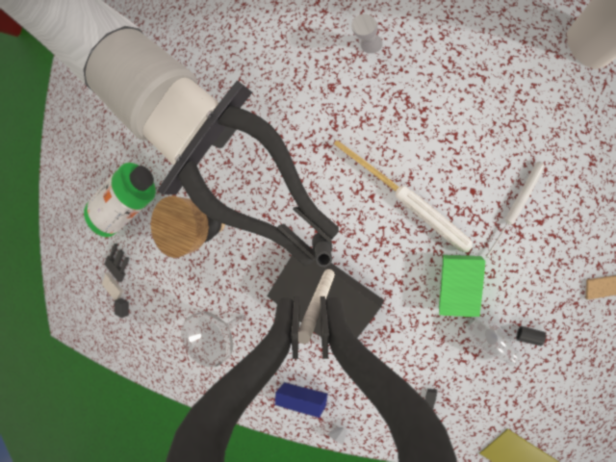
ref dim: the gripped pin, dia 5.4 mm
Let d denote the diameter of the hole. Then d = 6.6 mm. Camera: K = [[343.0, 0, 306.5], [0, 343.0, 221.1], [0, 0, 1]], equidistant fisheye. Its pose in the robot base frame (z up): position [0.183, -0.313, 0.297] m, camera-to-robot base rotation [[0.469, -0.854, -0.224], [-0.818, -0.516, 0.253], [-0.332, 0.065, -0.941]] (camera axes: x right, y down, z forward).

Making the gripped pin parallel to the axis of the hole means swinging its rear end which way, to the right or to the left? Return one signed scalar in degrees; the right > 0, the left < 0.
+13

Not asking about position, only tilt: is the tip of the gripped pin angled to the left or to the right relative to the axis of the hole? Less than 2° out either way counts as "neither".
Right

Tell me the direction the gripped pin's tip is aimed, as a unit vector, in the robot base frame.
[0.12, 0.19, -0.97]

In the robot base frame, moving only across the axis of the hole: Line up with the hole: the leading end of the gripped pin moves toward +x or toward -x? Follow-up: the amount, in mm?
+x, 2.9 mm

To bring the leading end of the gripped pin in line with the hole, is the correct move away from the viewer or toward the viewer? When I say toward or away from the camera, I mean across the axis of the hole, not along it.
Toward

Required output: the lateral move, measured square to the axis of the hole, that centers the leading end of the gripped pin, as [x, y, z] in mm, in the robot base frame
[2.9, 3.7, 1.5]

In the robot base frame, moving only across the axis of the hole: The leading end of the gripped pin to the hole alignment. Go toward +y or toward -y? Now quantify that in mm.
+y, 3.7 mm

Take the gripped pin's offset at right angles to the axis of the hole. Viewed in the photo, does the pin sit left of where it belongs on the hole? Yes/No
No

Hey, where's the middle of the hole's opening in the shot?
[323, 259]

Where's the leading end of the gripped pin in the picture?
[328, 274]

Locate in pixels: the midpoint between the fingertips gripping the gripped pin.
[309, 307]

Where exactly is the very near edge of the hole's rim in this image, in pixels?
[323, 253]

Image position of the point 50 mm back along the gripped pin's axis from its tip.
[307, 327]

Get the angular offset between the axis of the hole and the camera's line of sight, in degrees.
21°

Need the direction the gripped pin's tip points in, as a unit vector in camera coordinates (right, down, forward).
[0.22, -0.26, 0.94]

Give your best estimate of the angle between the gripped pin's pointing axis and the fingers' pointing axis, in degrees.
13°

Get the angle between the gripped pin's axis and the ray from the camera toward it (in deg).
26°

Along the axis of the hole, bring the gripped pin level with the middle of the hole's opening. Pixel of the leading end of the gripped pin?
[327, 267]

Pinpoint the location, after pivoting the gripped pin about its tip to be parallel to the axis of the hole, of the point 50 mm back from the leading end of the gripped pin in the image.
[336, 326]
